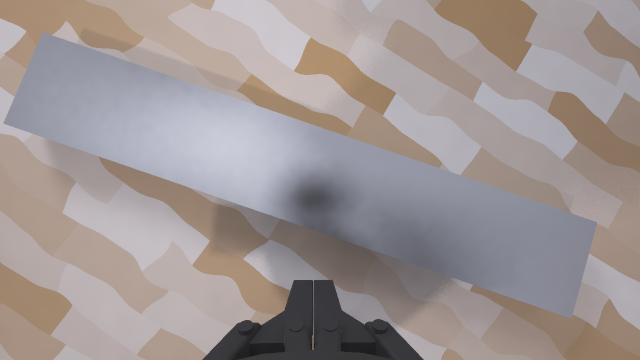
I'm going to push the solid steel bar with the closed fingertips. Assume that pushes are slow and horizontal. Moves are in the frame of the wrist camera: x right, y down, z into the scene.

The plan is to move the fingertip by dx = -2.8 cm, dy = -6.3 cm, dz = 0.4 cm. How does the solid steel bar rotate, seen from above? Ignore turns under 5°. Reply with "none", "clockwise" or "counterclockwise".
clockwise

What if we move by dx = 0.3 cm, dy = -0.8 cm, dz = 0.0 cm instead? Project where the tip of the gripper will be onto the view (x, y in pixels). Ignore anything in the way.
[320, 276]

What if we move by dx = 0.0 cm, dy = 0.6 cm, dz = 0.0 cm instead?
[313, 310]
